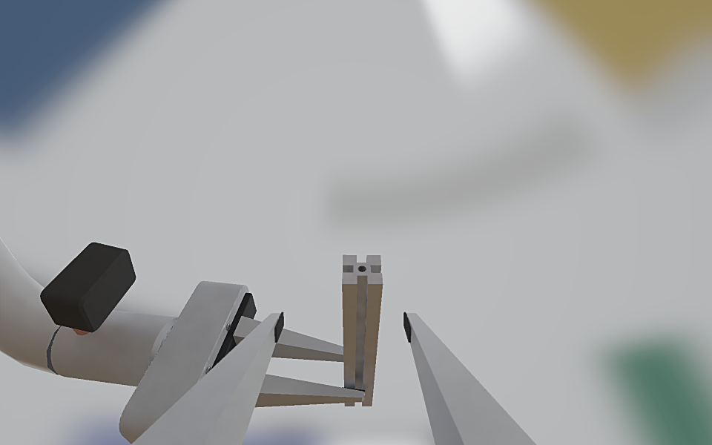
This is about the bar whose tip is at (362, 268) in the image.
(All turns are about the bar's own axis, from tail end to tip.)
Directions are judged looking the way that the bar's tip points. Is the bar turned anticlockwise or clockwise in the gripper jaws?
clockwise

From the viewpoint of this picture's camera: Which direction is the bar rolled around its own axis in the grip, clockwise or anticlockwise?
anticlockwise

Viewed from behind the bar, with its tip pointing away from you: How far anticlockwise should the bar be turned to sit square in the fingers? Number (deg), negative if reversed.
7
